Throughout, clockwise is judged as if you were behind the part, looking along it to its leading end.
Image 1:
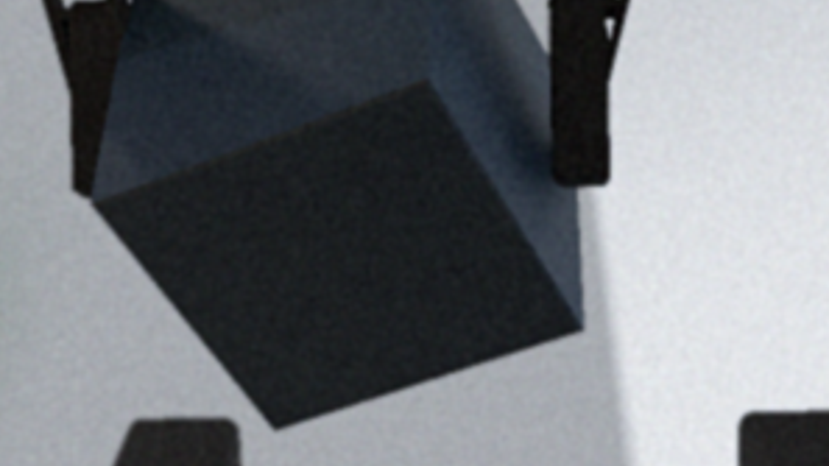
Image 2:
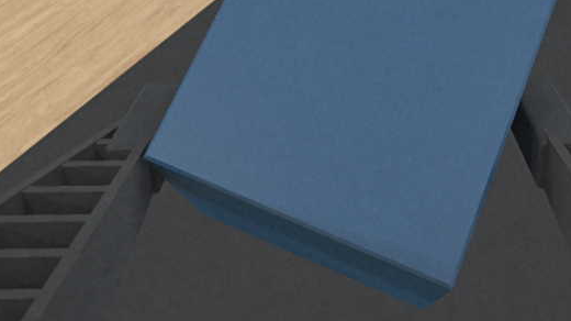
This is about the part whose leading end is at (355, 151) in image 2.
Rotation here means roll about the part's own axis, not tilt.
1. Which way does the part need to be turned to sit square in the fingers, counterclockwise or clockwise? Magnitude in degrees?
23° counterclockwise
